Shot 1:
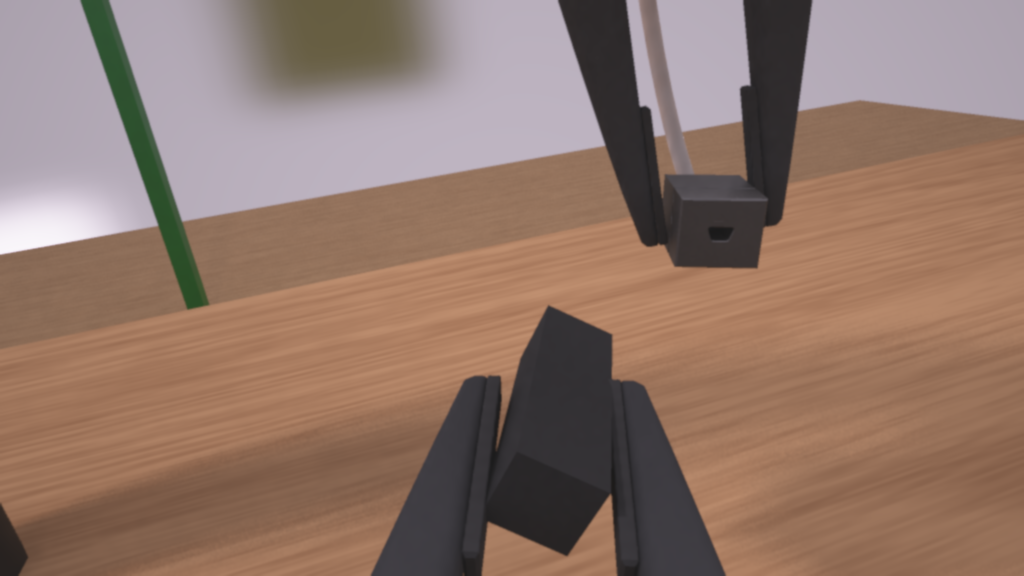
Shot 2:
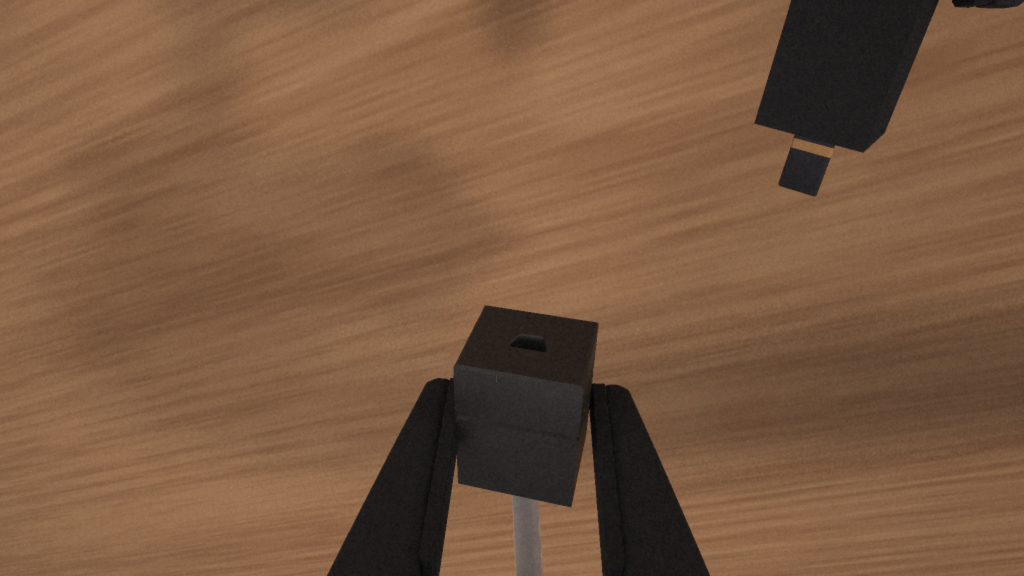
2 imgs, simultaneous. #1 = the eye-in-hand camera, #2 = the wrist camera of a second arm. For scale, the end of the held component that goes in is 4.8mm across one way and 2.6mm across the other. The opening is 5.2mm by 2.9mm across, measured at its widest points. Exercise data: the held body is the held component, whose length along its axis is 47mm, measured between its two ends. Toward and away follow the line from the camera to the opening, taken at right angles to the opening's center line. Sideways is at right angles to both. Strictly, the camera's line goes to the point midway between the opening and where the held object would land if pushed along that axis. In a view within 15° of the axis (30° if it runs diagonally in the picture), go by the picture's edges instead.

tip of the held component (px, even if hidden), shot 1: (568, 325)
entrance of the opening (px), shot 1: (720, 234)
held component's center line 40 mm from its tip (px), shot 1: (548, 469)
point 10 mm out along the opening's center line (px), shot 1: (732, 249)
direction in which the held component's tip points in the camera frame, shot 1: [0.15, -0.42, 0.90]
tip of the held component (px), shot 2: (799, 188)
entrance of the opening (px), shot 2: (529, 342)
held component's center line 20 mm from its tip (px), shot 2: (859, 19)
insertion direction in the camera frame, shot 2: [-0.02, 0.84, 0.54]
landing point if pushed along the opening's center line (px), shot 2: (759, 330)
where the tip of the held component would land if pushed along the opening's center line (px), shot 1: (567, 281)

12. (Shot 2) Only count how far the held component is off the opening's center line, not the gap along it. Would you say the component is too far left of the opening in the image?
No

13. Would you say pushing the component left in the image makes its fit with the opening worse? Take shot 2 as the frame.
No

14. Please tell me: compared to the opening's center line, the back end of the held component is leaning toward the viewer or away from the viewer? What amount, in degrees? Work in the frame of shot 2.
away, 3 degrees

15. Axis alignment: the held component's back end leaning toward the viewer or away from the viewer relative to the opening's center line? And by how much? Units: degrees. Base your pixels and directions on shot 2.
away, 3 degrees

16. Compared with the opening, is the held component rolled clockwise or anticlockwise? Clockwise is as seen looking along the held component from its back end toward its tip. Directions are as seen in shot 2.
clockwise

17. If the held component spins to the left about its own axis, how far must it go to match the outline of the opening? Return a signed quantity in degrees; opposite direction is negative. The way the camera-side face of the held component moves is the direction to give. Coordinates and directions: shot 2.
-24

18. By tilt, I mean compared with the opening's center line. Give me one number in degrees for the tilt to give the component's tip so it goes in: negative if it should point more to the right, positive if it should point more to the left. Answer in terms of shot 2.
-4°

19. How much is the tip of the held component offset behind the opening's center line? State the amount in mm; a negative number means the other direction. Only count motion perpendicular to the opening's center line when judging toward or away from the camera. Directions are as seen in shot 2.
+12.3
